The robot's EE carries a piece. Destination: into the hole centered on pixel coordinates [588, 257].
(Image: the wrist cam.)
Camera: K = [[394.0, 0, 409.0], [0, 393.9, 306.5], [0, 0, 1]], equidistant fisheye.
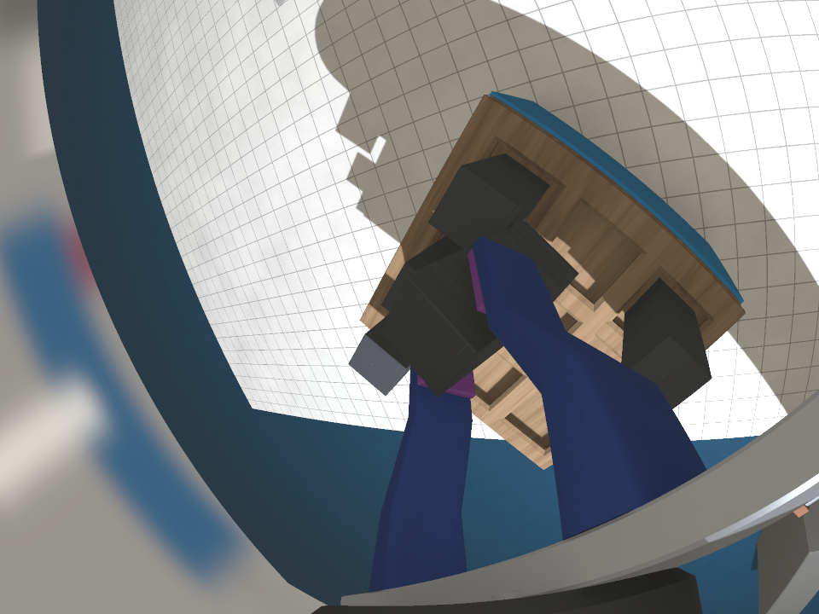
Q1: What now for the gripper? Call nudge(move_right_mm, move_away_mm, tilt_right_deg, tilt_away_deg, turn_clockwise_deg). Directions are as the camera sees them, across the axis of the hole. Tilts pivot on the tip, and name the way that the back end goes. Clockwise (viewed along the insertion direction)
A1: nudge(16.5, 1.0, 16, -8, 0)
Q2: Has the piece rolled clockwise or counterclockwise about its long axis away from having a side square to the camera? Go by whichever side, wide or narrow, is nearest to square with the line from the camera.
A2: counterclockwise
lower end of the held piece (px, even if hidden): (533, 270)
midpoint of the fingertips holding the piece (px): (468, 301)
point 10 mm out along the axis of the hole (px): (586, 265)
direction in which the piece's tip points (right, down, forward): [0.72, -0.39, 0.58]
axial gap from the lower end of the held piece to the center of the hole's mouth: 39.0 mm
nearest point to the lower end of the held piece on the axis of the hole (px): (578, 294)
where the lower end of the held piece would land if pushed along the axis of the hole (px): (553, 238)
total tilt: 17°
